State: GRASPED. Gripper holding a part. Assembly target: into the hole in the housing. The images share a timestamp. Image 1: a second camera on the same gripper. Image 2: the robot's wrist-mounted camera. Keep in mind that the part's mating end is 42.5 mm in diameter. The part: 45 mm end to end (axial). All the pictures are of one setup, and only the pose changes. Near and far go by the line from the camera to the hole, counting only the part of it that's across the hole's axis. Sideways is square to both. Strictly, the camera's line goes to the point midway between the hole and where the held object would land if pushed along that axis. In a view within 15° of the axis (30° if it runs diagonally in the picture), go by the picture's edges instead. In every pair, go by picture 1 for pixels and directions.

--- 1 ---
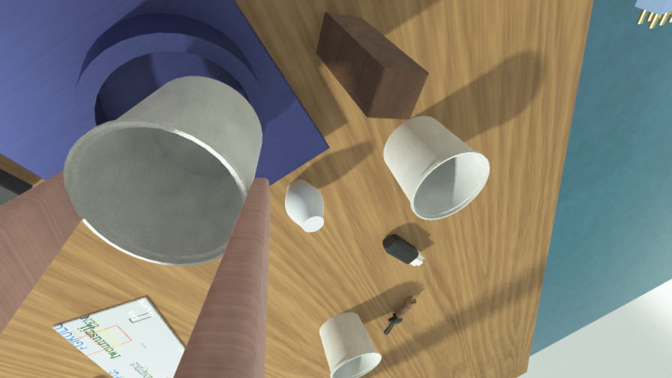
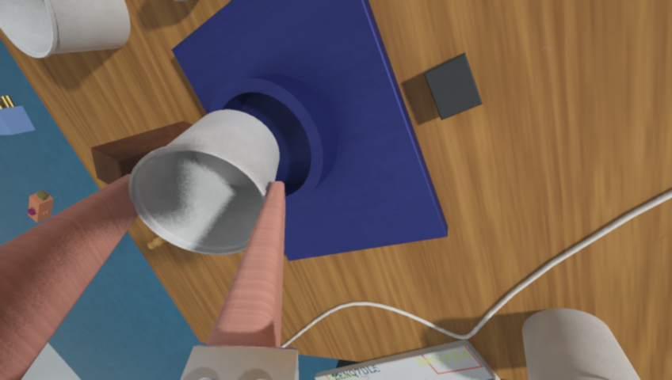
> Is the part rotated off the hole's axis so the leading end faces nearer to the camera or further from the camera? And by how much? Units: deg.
Further, 6 deg
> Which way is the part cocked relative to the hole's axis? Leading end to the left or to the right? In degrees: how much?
Right, 21 deg

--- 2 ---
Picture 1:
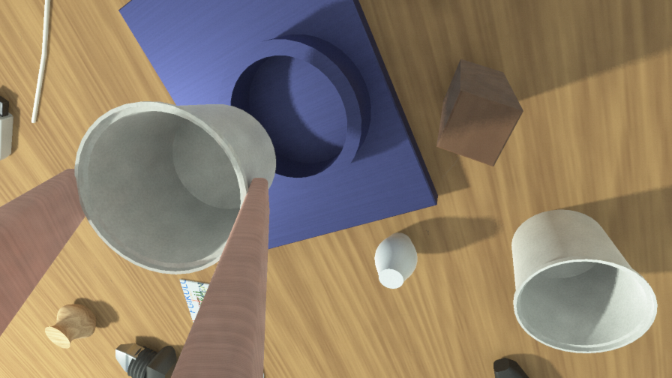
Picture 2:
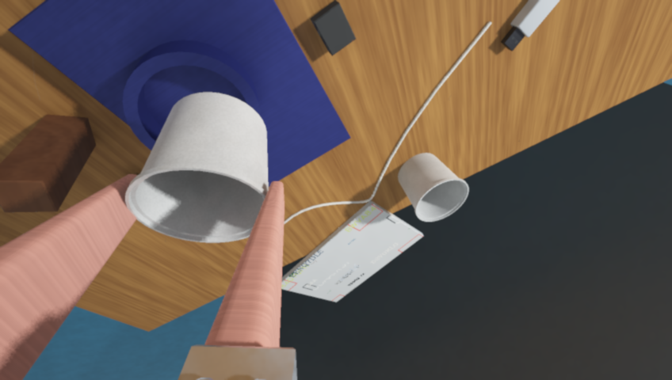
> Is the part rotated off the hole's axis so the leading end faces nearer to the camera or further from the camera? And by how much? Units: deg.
Further, 15 deg
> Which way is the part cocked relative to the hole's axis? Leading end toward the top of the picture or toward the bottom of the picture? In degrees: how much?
Down, 3 deg
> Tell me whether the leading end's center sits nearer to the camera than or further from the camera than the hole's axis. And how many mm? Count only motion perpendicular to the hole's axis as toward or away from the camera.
Further, 15.4 mm

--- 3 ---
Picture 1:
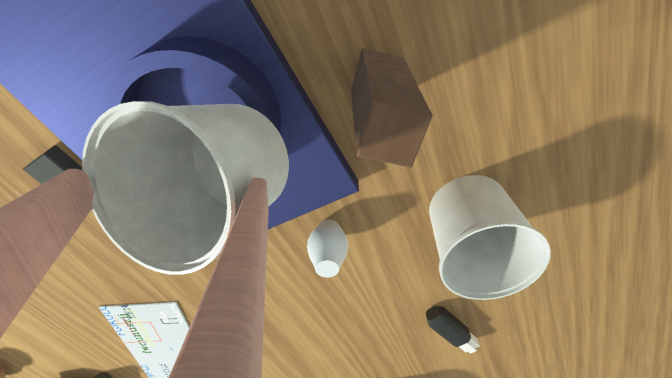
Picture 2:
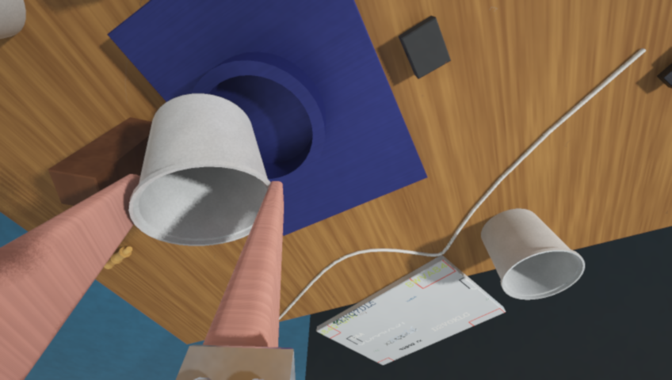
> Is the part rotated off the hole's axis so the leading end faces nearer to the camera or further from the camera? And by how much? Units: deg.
Further, 5 deg
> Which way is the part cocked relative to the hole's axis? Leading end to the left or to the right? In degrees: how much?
Right, 24 deg

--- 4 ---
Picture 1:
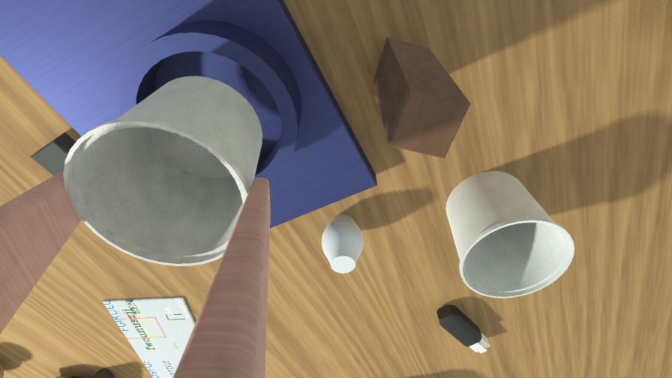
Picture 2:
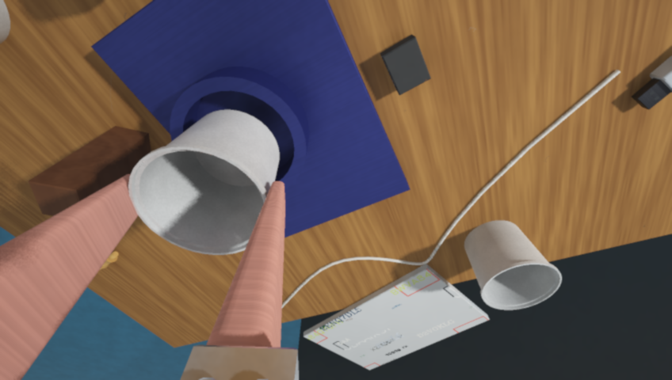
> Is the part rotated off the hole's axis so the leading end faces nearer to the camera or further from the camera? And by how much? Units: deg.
0 deg
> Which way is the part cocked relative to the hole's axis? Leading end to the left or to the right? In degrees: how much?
0 deg
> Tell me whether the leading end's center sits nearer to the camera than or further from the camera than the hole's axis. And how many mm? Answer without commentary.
0.0 mm

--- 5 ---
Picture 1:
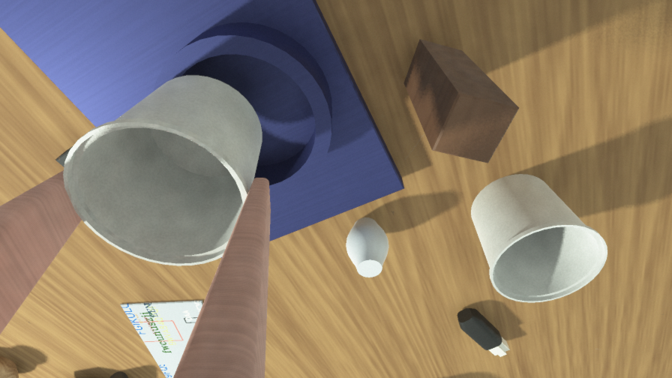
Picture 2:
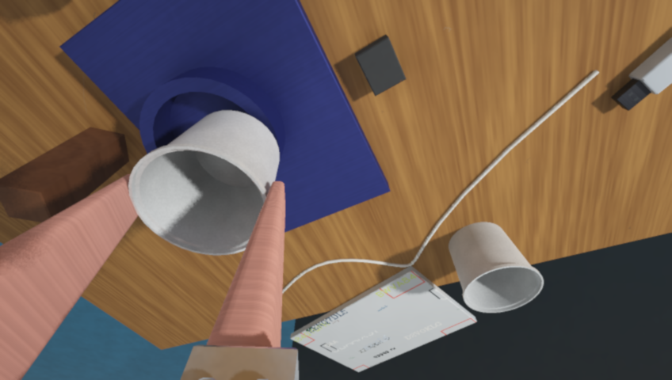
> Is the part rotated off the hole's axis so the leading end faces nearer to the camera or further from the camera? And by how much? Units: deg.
0 deg
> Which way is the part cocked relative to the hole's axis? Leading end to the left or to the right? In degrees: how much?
0 deg

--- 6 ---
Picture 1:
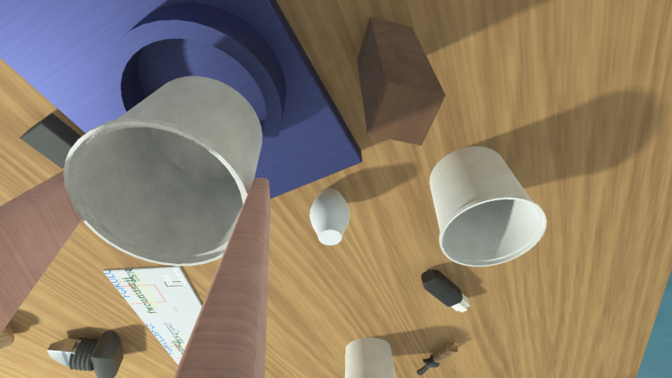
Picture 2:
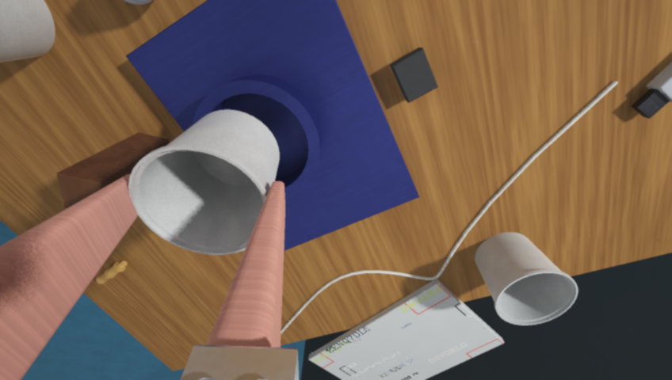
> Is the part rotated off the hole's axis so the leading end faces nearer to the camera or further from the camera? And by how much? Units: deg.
Further, 5 deg
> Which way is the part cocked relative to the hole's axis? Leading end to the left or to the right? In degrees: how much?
Right, 4 deg
